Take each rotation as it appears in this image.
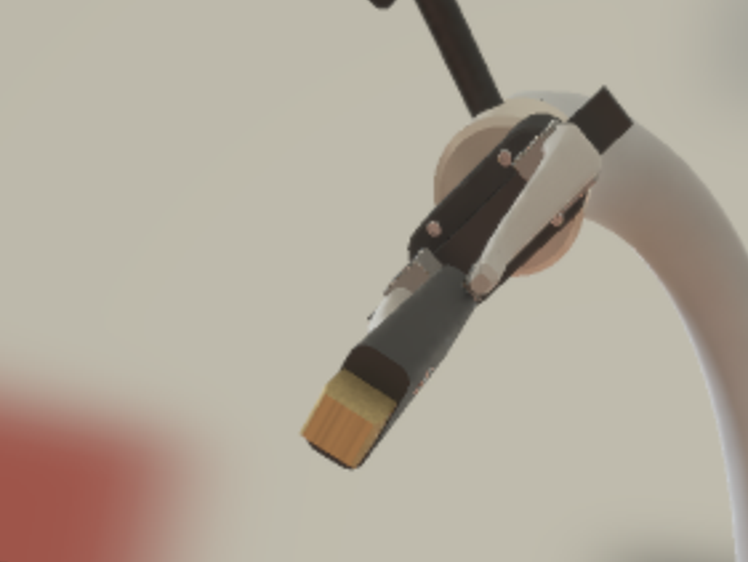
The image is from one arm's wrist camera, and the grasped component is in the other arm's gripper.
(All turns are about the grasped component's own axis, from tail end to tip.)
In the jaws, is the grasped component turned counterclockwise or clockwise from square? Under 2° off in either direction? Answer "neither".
counterclockwise
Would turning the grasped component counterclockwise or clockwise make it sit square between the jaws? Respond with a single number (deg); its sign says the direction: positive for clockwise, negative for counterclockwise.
14
